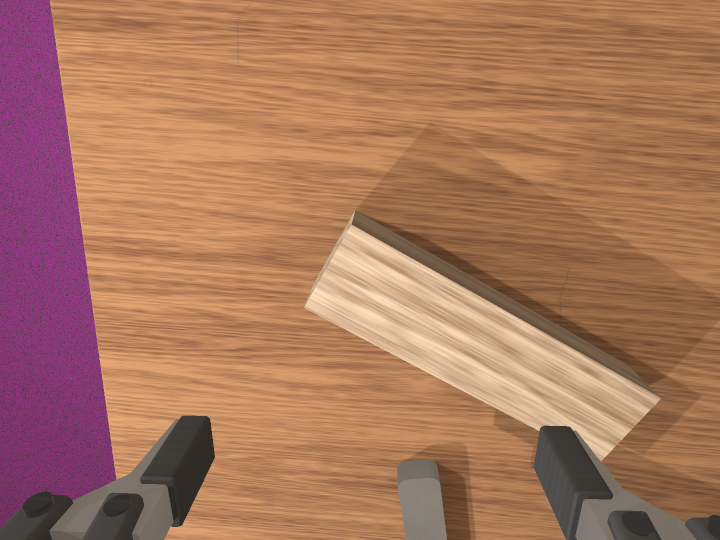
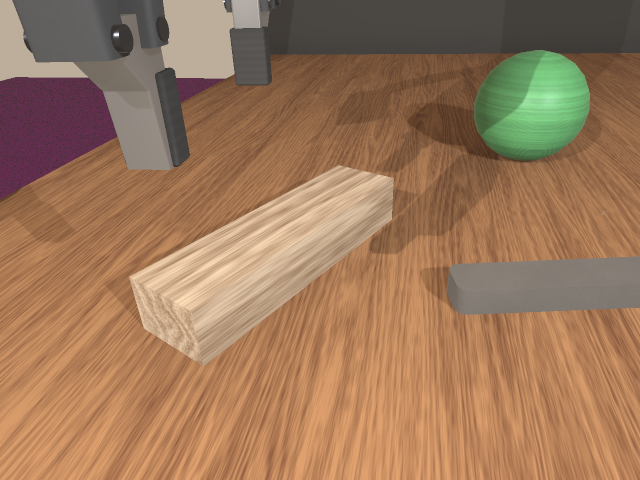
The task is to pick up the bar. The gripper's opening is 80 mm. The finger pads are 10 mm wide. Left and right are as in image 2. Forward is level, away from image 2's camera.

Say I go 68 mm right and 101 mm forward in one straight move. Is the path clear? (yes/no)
yes
